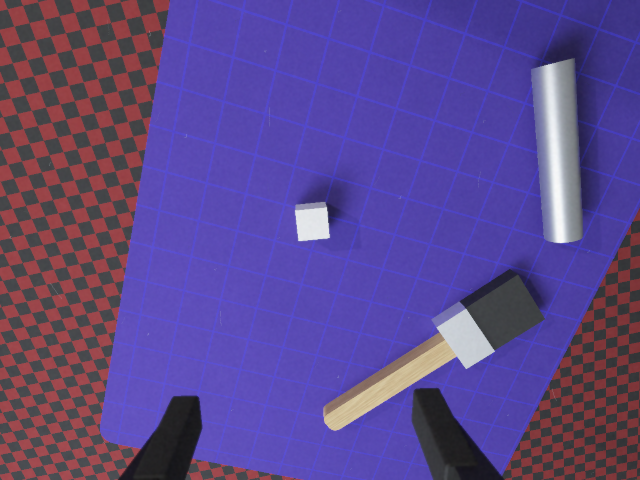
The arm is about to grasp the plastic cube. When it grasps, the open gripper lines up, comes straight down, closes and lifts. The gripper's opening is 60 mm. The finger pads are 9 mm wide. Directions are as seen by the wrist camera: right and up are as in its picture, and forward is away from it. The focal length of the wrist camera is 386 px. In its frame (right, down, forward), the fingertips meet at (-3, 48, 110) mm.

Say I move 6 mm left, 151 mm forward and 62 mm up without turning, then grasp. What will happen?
It's held firmly, and lifts cleanly.

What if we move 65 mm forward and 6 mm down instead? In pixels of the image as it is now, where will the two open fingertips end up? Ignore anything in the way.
(245, 361) and (378, 357)

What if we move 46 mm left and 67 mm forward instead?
(146, 346) and (278, 342)

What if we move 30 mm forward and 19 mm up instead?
(226, 322) and (392, 318)
